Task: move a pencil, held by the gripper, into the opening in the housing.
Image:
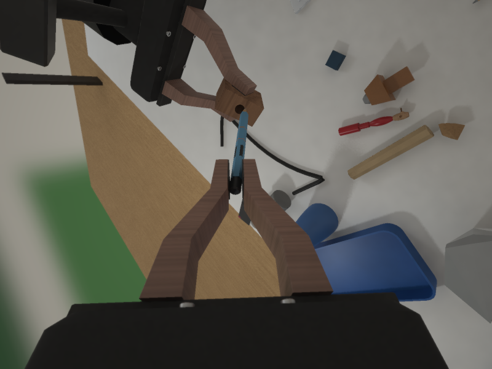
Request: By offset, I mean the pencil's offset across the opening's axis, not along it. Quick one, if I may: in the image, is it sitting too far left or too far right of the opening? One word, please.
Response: right
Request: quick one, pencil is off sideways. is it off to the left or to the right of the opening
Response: to the right
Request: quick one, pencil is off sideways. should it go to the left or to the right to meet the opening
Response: to the left
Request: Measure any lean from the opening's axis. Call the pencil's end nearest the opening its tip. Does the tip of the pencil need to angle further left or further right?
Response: Further left
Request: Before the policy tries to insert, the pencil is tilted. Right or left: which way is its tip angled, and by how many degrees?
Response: Right, 6 degrees
